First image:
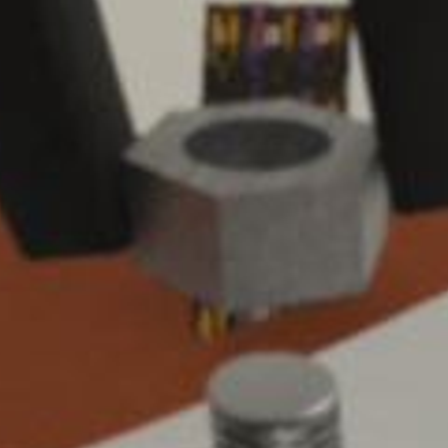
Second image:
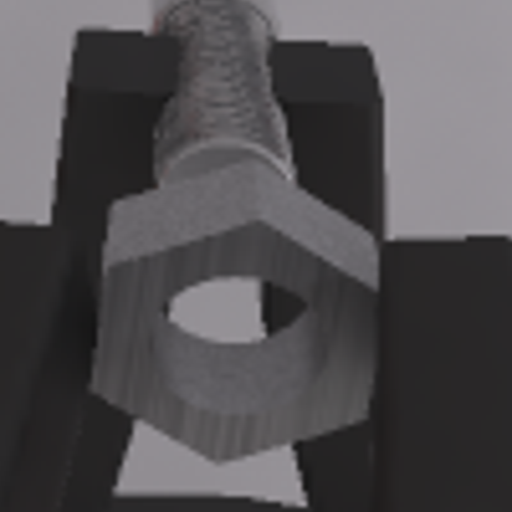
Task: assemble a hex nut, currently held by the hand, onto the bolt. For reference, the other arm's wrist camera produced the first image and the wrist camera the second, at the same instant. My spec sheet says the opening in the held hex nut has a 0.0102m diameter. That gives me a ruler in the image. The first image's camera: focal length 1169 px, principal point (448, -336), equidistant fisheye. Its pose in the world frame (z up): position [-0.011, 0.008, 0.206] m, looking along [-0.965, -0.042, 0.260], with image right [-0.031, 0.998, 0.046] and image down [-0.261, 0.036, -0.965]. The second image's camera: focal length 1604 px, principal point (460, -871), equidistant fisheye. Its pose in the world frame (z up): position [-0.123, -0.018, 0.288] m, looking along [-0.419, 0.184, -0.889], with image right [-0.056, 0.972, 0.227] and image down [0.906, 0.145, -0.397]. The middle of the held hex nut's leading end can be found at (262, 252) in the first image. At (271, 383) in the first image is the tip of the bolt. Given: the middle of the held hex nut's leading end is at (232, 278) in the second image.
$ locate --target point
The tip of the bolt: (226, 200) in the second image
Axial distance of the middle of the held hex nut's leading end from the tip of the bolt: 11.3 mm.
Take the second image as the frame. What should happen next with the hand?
It's lined up and straight, so push it straight on.
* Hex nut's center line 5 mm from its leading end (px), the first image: (259, 189)
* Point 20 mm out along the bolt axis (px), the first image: (256, 140)
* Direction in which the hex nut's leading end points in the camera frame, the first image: [0.00, 1.00, -0.03]
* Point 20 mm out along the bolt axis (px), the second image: (238, 350)
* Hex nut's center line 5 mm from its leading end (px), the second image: (236, 318)
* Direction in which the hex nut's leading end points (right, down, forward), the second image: [-0.17, 0.18, 0.97]
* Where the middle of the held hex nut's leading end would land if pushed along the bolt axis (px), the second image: (226, 200)
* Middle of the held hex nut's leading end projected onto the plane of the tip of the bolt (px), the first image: (271, 383)
